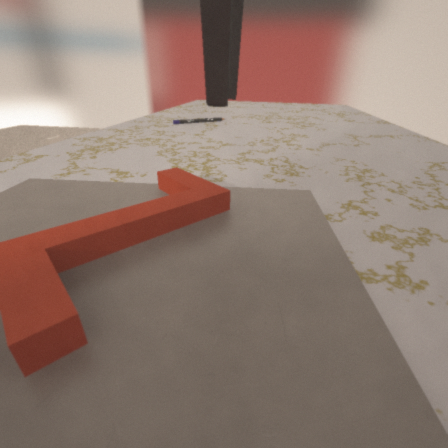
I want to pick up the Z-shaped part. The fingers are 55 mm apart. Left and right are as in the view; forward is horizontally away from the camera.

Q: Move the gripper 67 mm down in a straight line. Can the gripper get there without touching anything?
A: Yes.
